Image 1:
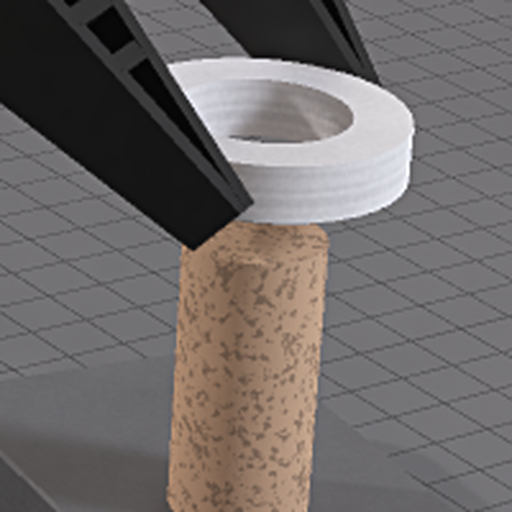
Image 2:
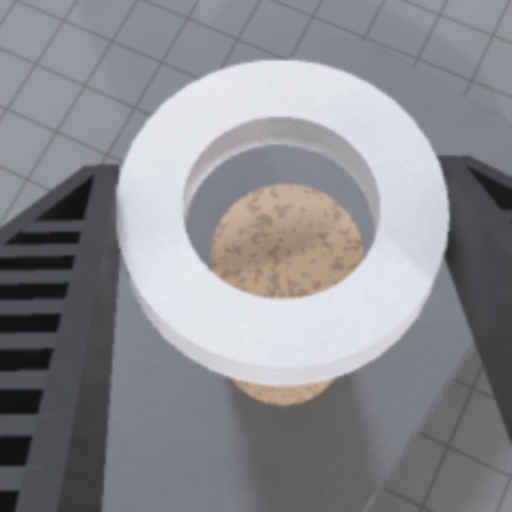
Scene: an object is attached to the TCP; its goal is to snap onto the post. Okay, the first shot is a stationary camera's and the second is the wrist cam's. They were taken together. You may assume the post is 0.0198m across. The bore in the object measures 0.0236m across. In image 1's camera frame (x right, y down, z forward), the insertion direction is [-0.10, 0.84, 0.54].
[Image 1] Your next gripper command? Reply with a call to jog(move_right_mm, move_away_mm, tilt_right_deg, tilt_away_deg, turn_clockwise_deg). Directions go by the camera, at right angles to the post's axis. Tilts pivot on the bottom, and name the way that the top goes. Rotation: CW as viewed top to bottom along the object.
jog(-0.2, -1.2, 0, 0, 0)
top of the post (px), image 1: (255, 235)
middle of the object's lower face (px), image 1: (261, 168)
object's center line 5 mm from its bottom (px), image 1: (264, 132)
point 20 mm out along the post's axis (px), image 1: (265, 93)
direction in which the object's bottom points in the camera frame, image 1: [-0.09, 0.83, 0.54]
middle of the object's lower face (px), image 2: (279, 230)
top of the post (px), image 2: (287, 253)
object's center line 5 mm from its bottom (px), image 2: (280, 214)
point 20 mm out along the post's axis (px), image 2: (290, 193)
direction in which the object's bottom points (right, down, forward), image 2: [0.05, 0.45, 0.89]
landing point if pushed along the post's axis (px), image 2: (278, 256)
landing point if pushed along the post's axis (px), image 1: (257, 232)
